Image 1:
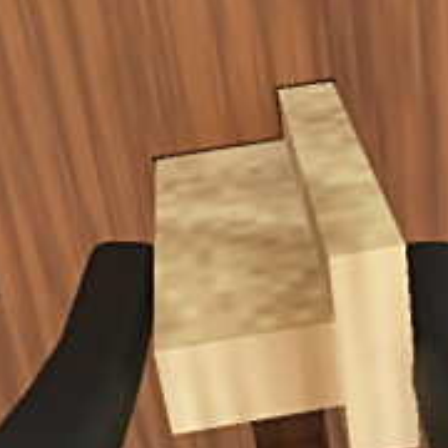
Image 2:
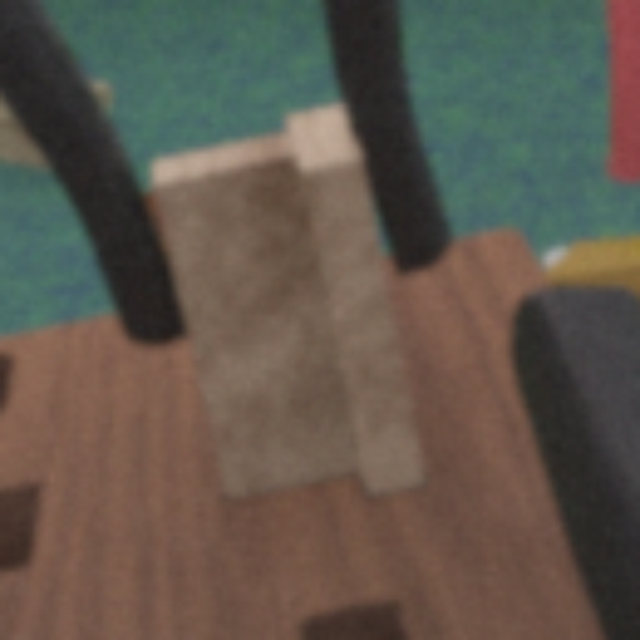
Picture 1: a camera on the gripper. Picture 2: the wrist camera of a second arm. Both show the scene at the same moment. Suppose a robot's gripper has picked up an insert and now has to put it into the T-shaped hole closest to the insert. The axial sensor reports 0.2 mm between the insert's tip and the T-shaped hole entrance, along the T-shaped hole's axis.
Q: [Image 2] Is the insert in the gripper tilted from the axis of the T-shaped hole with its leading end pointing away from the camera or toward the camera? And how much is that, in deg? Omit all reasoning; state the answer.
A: 0°
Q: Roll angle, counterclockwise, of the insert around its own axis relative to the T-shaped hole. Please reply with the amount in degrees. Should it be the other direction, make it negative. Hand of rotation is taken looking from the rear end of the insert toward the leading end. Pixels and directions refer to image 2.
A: 0
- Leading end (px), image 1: (251, 179)
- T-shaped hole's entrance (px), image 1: (251, 178)
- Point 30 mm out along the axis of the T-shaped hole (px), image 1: (275, 302)
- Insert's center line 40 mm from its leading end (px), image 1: (286, 360)
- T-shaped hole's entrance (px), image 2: (319, 463)
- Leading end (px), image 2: (319, 462)
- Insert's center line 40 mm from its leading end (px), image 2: (255, 166)
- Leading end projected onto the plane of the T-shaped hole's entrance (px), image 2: (319, 463)
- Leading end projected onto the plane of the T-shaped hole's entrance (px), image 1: (251, 178)
